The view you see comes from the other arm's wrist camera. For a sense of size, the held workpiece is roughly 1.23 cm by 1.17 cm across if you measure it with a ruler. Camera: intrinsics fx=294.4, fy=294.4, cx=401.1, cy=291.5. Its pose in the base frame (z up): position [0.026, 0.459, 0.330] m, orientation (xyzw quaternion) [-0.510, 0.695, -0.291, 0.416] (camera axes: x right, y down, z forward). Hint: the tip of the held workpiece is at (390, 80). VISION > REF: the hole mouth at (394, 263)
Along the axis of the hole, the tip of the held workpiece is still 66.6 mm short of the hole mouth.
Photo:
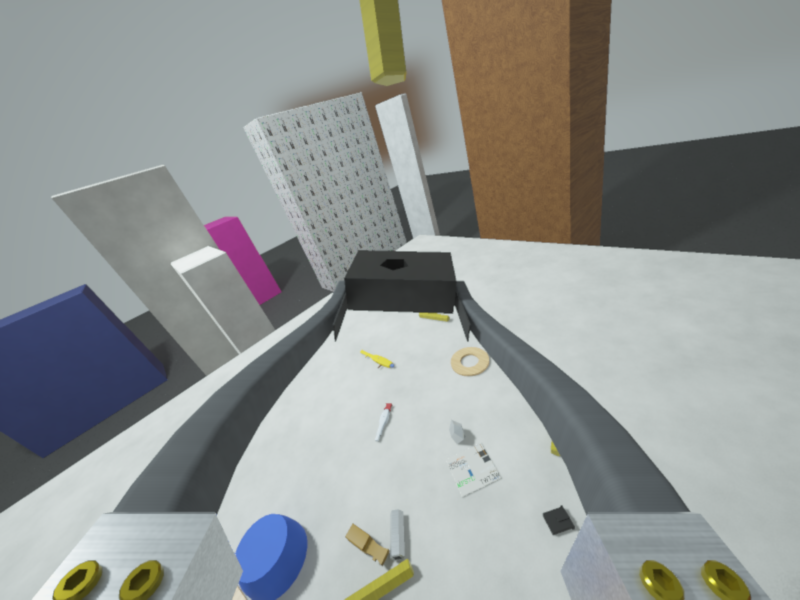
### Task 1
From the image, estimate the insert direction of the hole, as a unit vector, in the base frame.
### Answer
[0.04, 0.27, -0.96]
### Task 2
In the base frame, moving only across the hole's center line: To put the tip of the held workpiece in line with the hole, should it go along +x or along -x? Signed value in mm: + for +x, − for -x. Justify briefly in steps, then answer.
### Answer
Move right ≈ 0.0 mm, along [-0.11, -0.96, -0.28]
Move to the far side ≈ -0.1 mm, along [0.99, -0.11, 0.01]
x: 0.0 × -0.11 + -0.1 × 0.99 = -0.1 mm
So: -0.1
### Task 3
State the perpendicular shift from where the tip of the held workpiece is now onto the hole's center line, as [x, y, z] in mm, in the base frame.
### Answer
[-0.1, 0.0, 0.0]
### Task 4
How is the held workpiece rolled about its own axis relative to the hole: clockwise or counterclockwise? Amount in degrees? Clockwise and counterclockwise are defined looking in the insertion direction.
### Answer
Clockwise, 14 degrees
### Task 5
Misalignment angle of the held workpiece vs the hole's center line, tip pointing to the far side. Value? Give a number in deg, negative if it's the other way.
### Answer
-10
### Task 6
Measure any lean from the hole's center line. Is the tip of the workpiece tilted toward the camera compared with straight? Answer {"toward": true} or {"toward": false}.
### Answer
{"toward": true}
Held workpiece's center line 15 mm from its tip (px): (383, 23)
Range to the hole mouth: 13.2 cm
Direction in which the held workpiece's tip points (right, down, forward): [0.14, 0.93, 0.34]
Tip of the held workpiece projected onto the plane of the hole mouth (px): (394, 263)
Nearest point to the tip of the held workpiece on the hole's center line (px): (390, 80)
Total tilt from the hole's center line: 13 degrees
